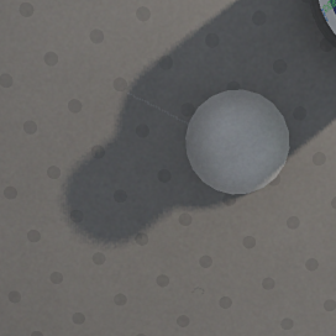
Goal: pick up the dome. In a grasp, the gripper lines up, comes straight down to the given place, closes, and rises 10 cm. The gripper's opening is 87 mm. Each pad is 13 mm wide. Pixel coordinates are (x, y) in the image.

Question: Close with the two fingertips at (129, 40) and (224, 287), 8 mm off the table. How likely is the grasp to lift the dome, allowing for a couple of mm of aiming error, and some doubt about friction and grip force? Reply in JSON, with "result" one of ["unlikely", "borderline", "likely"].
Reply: {"result": "unlikely"}
